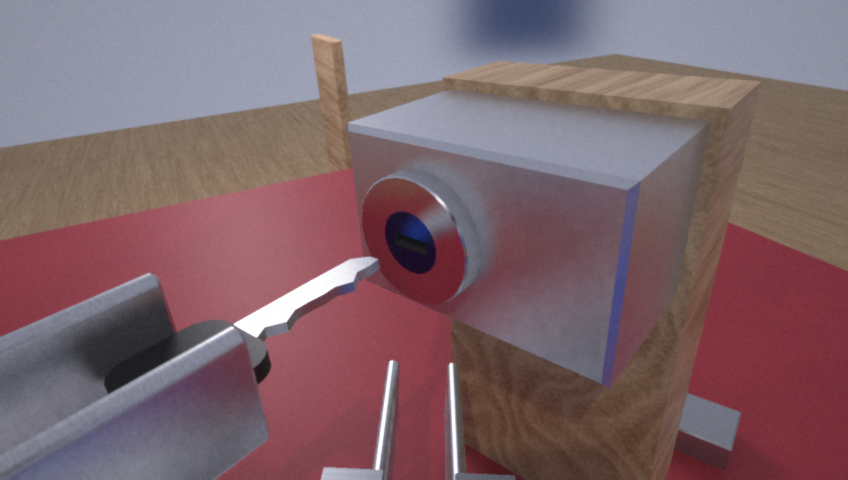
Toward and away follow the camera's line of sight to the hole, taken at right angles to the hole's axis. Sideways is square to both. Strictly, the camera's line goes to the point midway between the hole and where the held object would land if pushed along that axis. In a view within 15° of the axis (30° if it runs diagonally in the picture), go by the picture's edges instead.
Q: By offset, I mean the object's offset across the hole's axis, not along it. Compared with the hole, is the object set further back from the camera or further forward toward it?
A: Further back
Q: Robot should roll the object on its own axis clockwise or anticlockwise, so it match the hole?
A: clockwise
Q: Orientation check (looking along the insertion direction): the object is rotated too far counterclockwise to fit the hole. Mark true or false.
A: True
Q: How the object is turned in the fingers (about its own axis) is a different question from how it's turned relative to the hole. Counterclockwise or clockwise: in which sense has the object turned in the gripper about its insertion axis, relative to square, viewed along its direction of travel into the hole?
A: Counterclockwise
